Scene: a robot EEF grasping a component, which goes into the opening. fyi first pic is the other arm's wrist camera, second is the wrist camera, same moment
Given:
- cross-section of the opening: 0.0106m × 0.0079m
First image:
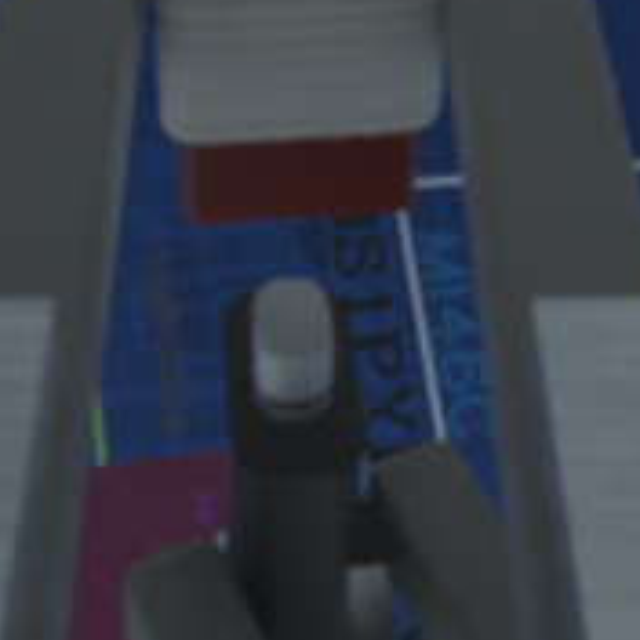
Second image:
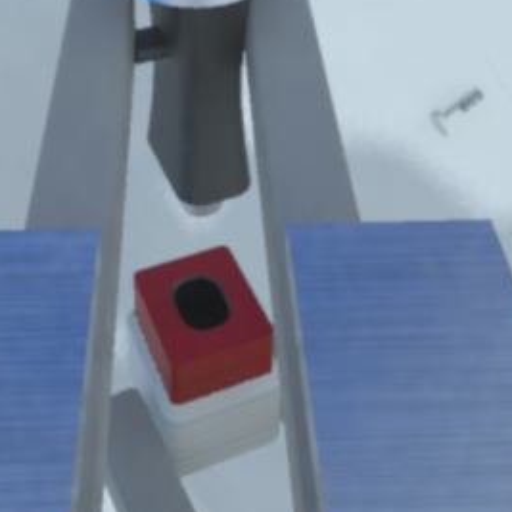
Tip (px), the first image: [292, 318]
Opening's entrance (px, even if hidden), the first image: [288, 123]
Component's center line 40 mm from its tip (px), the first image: [287, 606]
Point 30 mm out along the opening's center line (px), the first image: [285, 376]
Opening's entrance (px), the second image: [201, 301]
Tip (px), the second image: [197, 196]
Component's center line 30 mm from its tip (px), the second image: [196, 31]
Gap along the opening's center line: 22 mm
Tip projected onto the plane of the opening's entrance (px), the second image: [199, 304]
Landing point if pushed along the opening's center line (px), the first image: [295, 126]
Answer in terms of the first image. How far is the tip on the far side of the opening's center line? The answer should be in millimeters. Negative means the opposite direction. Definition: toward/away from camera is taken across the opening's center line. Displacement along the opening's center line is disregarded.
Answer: 0
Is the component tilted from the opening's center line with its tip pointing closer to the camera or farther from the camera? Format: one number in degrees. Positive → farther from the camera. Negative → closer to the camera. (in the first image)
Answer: 0
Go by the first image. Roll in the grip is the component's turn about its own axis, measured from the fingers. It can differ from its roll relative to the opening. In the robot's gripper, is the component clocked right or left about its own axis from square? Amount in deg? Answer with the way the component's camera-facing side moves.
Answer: Left, 20°
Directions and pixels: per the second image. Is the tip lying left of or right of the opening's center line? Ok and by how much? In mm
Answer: 0 mm
